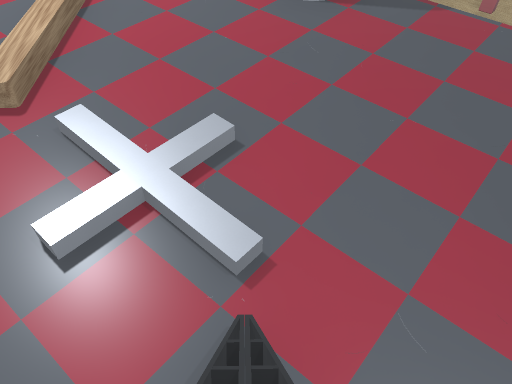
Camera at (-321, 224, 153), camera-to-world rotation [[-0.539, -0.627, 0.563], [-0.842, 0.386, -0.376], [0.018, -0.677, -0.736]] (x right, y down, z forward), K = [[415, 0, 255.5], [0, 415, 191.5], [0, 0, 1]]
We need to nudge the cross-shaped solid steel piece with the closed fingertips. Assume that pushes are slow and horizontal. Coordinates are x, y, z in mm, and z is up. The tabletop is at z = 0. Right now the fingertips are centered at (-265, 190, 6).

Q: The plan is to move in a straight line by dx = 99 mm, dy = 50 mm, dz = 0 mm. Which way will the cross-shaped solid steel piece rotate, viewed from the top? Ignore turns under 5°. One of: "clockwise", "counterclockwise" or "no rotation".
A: clockwise

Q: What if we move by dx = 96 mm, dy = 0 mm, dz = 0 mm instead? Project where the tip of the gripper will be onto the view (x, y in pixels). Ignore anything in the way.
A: (143, 173)
